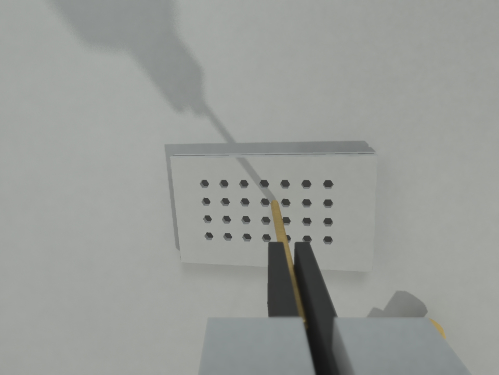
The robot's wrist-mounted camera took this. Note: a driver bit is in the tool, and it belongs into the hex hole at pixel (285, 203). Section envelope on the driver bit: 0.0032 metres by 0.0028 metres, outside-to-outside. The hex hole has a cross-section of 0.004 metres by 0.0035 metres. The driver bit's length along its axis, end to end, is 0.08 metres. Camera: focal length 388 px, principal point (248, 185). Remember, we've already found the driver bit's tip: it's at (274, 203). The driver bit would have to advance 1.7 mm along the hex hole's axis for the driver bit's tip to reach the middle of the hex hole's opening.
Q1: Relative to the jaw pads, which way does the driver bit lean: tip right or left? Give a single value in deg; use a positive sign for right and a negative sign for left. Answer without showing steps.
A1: 0.0

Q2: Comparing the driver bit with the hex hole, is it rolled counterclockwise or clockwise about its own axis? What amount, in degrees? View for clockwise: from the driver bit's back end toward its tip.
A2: Unclear from this view: somewhere between 26.0° clockwise and 5.0° counterclockwise. A closer look or another angle would help.

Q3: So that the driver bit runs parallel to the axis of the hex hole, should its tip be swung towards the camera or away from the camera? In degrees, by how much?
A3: 5.0° towards

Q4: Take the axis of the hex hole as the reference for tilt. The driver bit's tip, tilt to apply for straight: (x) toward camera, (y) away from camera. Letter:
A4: x

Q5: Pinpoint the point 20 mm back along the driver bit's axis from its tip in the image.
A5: (278, 220)

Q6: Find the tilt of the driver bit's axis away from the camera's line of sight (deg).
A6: 18.0

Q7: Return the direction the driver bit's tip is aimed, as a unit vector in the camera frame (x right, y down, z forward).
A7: [0.00, -0.26, 0.97]

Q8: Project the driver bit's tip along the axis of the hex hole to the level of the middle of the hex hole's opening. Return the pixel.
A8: (274, 201)
